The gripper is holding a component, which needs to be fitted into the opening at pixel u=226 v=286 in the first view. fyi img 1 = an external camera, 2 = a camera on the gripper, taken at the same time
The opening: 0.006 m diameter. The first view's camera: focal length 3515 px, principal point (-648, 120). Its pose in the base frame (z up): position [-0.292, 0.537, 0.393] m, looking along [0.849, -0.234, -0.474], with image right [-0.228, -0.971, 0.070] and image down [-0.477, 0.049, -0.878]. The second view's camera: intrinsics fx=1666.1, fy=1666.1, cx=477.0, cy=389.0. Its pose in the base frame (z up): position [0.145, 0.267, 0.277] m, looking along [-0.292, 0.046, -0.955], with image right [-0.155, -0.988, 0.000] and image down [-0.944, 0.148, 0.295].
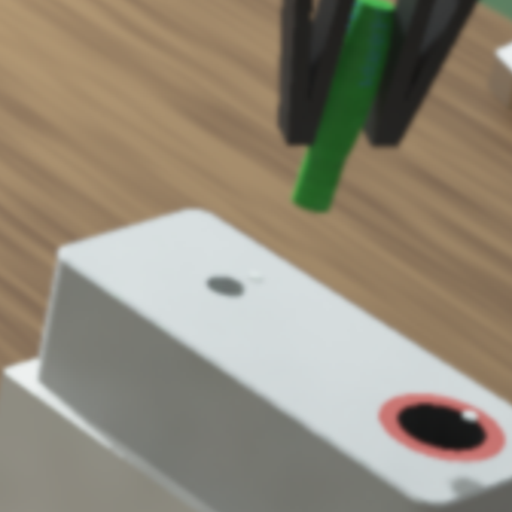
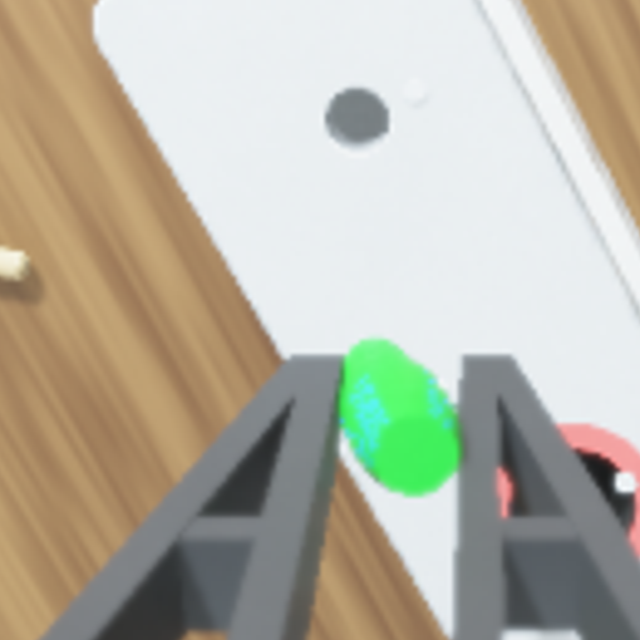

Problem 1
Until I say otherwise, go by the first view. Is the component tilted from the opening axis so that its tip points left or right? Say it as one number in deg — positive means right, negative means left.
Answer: -5

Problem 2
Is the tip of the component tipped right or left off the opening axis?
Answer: Left

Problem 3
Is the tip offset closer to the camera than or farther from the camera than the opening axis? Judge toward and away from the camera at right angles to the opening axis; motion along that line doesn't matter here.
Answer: Closer

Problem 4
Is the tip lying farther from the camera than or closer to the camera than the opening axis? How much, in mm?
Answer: 14.6 mm closer

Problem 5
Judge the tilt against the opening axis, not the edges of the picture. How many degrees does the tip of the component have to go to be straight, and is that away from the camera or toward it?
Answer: 9°, away from the camera

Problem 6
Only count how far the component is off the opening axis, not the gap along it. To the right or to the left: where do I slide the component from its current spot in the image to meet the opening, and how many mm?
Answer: To the left, 9.3 mm

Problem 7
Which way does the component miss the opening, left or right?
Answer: right
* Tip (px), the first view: (310, 205)
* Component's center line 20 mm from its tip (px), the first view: (350, 80)
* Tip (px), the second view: (375, 371)
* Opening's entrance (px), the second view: (357, 121)
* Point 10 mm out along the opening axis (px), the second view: (349, 137)
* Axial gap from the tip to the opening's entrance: 24.2 mm
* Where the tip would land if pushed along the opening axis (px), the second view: (390, 299)
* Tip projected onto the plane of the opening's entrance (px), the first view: (277, 345)
